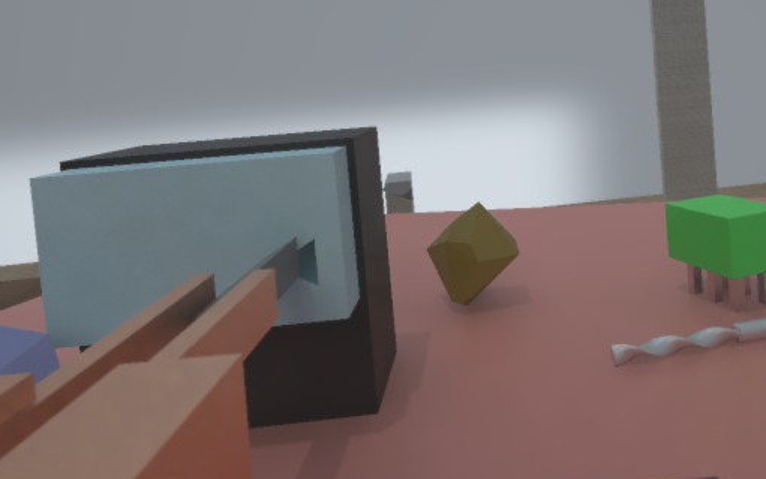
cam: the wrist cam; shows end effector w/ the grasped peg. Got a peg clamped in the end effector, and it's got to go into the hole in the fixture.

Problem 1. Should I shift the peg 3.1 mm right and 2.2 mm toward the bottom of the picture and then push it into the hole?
Yes. It's already straight, so go ahead.
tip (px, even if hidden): (286, 256)
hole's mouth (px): (302, 264)
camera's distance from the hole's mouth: 18.3 cm
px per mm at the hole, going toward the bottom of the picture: 4.2
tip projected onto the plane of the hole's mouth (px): (288, 255)
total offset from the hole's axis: 3.8 mm
